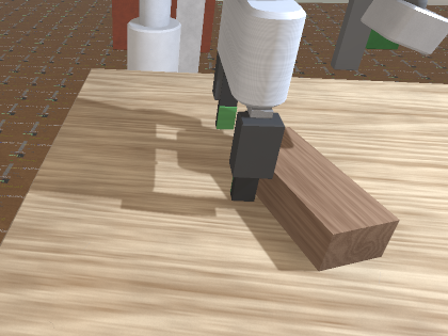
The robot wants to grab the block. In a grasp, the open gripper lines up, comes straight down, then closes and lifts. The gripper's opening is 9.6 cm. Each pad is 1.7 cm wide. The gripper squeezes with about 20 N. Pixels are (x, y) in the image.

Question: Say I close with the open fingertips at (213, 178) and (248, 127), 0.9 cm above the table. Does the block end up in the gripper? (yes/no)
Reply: no
